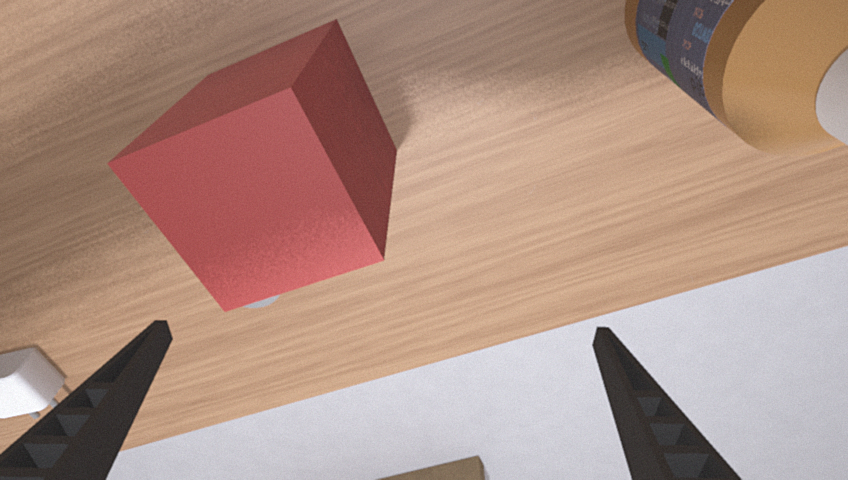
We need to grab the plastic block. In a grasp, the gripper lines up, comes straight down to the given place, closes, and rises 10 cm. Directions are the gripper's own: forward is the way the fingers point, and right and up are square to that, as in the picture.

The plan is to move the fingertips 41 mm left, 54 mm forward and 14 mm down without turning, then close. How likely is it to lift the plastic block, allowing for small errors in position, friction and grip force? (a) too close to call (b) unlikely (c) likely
a

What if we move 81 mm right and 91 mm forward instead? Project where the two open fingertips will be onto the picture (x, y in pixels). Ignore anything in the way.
(475, 168) and (744, 172)

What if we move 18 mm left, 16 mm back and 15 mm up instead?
(35, 328) and (539, 335)

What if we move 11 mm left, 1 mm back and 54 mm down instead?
(176, 465) and (523, 471)
